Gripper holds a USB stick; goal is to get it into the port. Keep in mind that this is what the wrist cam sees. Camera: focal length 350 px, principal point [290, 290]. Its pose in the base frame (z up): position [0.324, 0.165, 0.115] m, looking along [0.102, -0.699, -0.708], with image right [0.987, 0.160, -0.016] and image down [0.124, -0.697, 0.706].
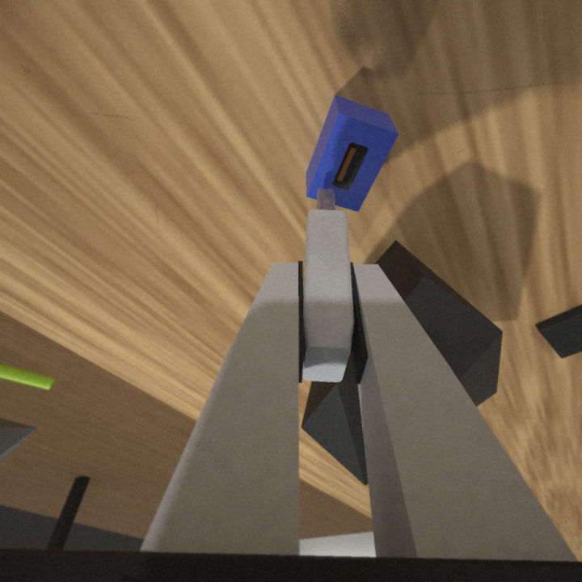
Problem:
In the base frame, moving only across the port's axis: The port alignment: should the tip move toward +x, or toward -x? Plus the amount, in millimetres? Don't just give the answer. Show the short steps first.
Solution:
Move to the right ≈ 8.3 mm, along [0.93, 0.38, 0.00]
Move further from the camera ≈ -8.0 mm, along [0.38, -0.93, 0.00]
x: 8.3 × 0.93 + -8.0 × 0.38 = 4.7 mm
Answer: +x, 4.7 mm

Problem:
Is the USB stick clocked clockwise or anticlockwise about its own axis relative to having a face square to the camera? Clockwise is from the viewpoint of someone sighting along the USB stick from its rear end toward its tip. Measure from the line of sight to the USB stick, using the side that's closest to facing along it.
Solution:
Clockwise

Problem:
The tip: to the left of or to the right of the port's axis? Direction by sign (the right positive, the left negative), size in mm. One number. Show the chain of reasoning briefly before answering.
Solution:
Tip at [324, 206], port at [349, 167]
Gap along the axis ≈ 3.6 mm
Pushed straight in, it lands at [323, 199]
Its miss has a component of 30.4 px to the left
Scale that way ≈ 3.65 px/mm
Offset = 30.4 / 3.65 = 8.3 mm
Answer: -8.3

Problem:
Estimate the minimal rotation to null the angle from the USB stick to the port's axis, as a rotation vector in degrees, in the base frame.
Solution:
[-7, 1, 0]

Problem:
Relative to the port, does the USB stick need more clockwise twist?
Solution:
Yes.

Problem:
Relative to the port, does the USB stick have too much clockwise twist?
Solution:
No.

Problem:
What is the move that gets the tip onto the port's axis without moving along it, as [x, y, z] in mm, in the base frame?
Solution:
[4.7, 10.5, 0.0]

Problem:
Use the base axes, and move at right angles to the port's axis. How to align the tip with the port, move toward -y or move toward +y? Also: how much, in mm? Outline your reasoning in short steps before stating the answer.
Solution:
Move to the right ≈ 8.3 mm, along [0.93, 0.38, 0.00]
Move further from the camera ≈ -8.0 mm, along [0.38, -0.93, 0.00]
y: 8.3 × 0.38 + -8.0 × -0.93 = 10.6 mm
Answer: +y, 10.6 mm

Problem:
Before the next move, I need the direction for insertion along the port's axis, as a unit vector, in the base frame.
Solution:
[0.00, 0.00, -1.00]

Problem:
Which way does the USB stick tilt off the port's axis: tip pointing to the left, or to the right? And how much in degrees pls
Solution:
Right, 4°

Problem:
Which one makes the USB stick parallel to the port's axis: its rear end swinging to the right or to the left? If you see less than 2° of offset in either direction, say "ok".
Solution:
Right

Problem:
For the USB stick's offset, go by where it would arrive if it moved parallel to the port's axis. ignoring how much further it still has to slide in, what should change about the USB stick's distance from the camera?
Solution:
make it closer

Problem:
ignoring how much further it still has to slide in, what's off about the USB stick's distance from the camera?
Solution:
it's too far

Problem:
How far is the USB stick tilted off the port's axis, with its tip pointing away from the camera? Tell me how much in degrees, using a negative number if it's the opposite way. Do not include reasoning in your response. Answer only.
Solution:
-7

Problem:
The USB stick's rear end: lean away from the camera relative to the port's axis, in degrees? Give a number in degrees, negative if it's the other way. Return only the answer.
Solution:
+7

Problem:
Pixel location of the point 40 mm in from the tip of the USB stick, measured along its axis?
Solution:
[325, 327]

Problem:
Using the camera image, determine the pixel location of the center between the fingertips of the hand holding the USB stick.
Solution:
[323, 276]

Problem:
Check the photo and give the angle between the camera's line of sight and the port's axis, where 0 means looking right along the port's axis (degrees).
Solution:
27°

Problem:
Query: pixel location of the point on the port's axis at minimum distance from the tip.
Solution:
[351, 173]
